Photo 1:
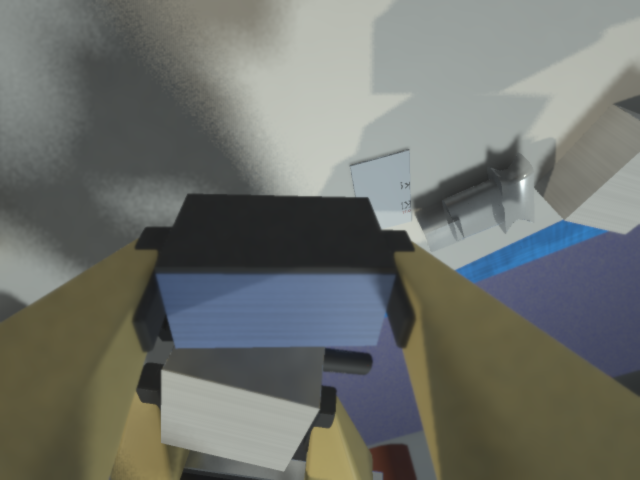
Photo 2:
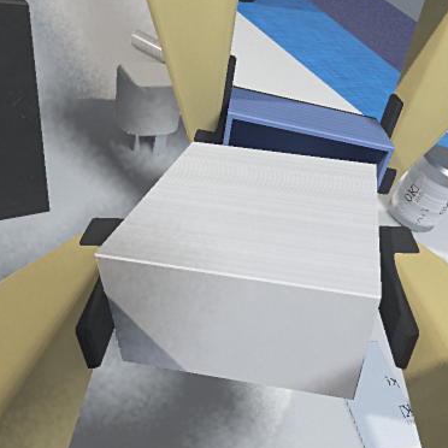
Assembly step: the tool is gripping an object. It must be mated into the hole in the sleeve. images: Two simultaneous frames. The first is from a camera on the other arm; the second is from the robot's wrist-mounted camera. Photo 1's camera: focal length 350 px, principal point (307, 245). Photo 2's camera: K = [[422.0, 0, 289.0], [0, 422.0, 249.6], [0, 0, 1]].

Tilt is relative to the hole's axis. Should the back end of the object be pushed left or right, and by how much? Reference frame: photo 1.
Right, 11°

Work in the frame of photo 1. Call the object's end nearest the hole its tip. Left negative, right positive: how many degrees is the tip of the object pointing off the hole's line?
11°

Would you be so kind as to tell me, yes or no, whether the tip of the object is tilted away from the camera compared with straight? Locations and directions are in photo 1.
No

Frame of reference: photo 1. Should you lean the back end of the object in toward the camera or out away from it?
toward

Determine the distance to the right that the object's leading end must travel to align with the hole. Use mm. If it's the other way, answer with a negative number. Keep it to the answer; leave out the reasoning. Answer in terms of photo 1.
7.6

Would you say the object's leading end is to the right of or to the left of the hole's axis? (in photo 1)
left

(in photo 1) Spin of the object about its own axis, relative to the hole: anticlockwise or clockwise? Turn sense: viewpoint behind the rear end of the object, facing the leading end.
anticlockwise

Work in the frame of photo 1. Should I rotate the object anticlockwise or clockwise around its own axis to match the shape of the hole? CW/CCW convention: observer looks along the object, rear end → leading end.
clockwise

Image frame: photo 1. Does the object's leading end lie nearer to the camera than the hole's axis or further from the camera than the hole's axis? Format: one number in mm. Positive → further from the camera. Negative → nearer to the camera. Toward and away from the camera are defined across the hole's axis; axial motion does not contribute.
-1.2
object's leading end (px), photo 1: (253, 350)
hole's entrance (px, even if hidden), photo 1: (278, 303)
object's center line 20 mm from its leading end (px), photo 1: (243, 385)
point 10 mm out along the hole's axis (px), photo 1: (278, 327)
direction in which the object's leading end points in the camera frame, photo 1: [0.25, -0.76, -0.60]
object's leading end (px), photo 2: (280, 199)
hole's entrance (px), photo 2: (301, 178)
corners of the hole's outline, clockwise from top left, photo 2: (232, 118), (389, 151), (358, 227), (218, 203)
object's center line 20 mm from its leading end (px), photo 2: (264, 244)
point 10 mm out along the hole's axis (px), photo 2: (304, 194)
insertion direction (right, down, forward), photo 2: [-0.06, -0.59, 0.80]
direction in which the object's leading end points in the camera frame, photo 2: [0.15, -0.58, 0.80]
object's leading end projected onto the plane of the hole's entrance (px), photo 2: (277, 168)
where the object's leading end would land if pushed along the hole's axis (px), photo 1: (250, 307)
